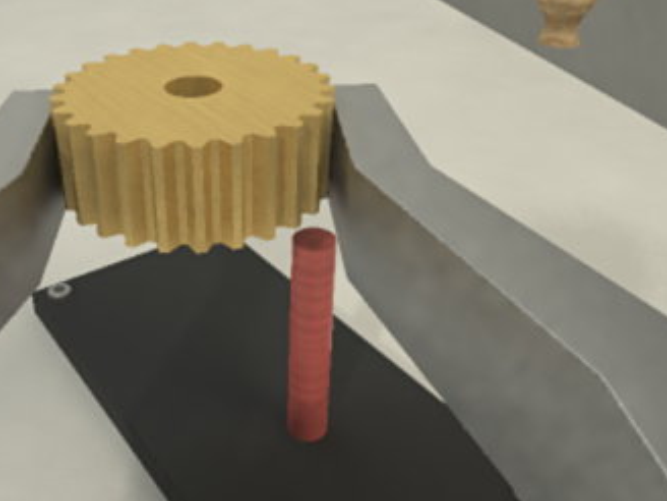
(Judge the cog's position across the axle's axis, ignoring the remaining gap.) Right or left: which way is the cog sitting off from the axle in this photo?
left
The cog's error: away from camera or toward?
Toward the camera.
